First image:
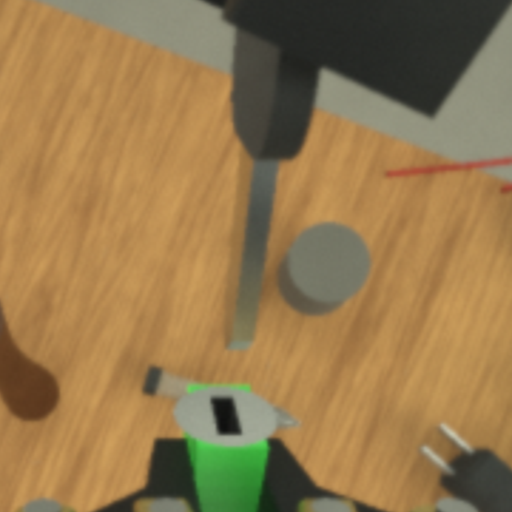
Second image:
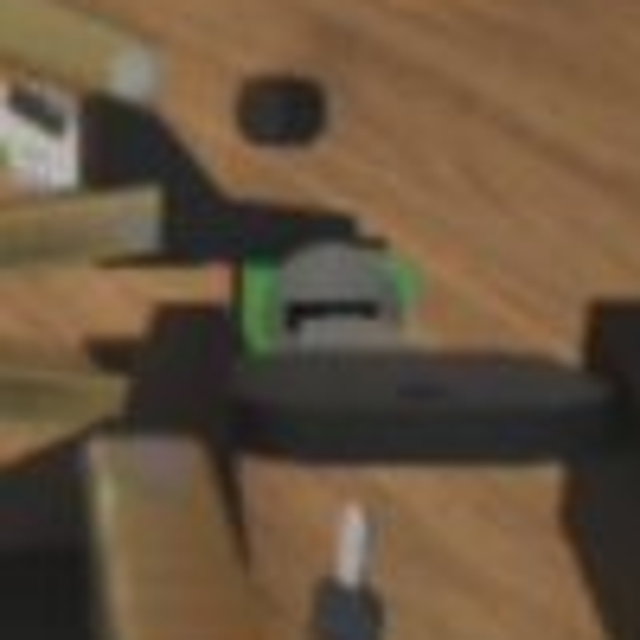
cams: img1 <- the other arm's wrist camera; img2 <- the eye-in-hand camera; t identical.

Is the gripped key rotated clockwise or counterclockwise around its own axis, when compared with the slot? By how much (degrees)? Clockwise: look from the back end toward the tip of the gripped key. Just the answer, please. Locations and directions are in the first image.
0°

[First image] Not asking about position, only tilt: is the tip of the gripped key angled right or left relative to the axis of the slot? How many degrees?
0°

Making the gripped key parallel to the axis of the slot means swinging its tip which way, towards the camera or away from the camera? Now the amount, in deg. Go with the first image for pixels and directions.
0°
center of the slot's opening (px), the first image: (225, 414)
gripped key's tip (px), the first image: (234, 345)
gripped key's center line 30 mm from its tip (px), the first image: (266, 91)
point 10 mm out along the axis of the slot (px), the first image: (233, 354)
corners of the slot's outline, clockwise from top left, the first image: (209, 396), (232, 396), (242, 435), (217, 435)
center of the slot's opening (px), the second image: (332, 316)
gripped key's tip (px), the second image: (344, 331)
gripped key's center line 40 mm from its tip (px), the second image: (412, 407)
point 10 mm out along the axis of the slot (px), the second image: (343, 329)
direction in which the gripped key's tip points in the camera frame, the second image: [-0.01, -0.12, 0.99]
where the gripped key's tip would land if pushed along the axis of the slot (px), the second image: (331, 316)
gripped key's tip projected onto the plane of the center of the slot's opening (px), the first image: (225, 415)
